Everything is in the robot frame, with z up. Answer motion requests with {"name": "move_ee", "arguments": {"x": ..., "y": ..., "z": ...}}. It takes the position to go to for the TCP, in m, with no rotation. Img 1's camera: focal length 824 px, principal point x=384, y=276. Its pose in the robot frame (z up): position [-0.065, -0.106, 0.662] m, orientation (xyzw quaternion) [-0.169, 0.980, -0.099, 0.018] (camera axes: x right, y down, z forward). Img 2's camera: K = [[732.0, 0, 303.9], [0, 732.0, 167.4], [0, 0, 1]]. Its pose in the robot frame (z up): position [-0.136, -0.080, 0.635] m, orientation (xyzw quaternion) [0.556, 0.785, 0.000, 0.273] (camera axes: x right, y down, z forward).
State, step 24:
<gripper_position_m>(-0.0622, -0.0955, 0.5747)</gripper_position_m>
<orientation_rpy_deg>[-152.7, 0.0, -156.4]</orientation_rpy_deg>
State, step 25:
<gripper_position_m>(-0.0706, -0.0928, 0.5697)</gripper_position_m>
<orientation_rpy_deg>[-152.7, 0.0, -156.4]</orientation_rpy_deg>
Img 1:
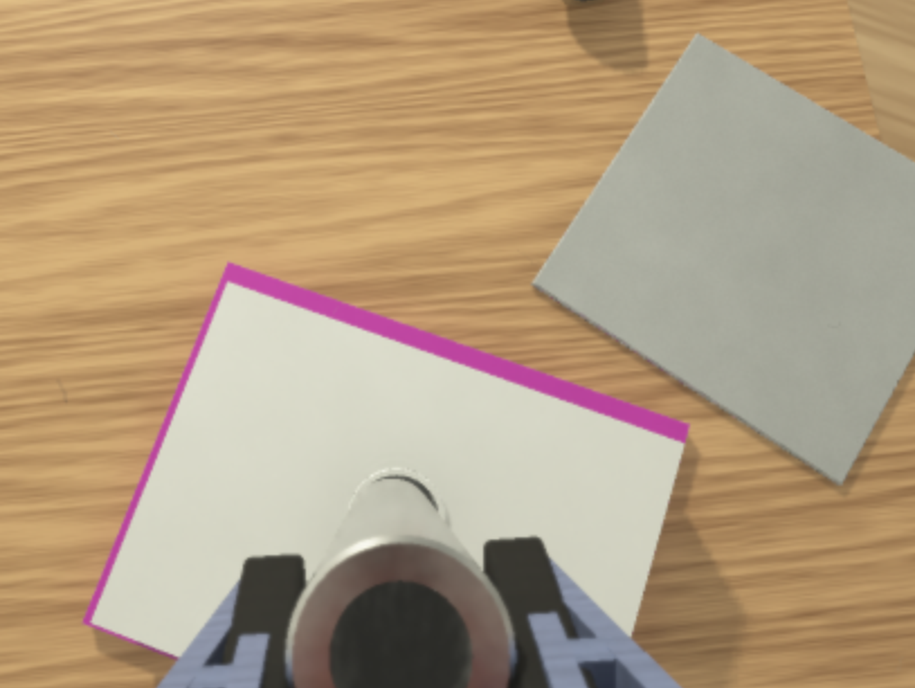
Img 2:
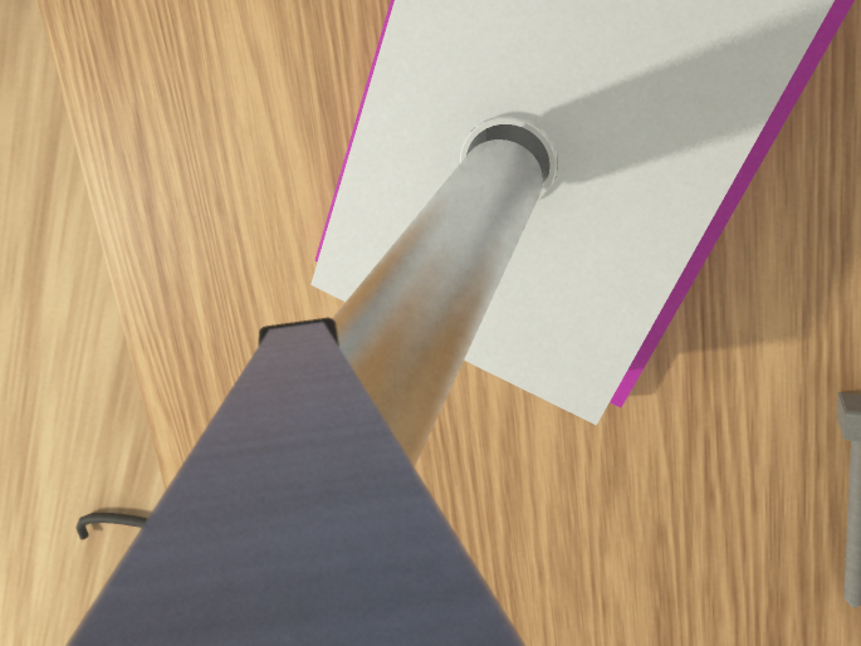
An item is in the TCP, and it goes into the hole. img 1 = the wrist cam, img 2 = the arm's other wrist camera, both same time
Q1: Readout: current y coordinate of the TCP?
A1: -0.0928
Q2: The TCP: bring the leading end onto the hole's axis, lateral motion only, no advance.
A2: {"name": "move_ee", "arguments": {"x": -0.0718, "y": -0.0932, "z": 0.5697}}
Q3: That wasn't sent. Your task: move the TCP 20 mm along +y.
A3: {"name": "move_ee", "arguments": {"x": -0.0706, "y": -0.0728, "z": 0.5697}}
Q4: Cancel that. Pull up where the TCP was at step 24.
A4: (-0.0622, -0.0955, 0.5747)
